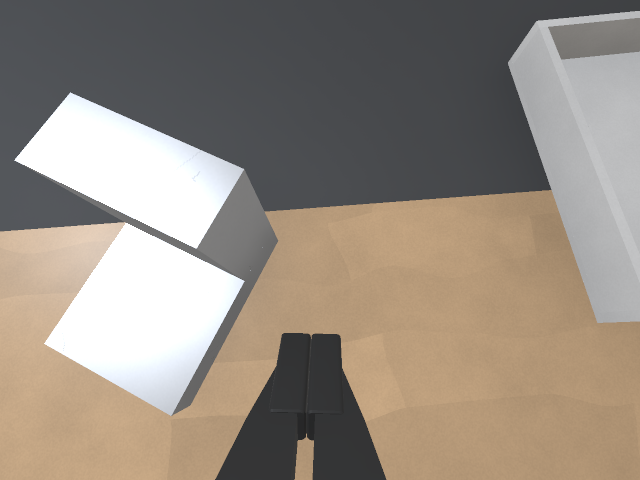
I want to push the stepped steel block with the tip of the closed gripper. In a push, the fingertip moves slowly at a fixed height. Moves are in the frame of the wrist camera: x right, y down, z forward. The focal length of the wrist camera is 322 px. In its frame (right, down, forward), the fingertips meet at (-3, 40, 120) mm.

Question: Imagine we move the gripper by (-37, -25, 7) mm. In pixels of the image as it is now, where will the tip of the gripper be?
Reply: (217, 277)

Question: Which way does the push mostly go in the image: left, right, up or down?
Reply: left

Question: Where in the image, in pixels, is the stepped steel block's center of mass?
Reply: (172, 251)

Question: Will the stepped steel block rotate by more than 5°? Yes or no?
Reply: No

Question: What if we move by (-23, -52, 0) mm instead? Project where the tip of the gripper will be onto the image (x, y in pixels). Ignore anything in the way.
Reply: (249, 207)
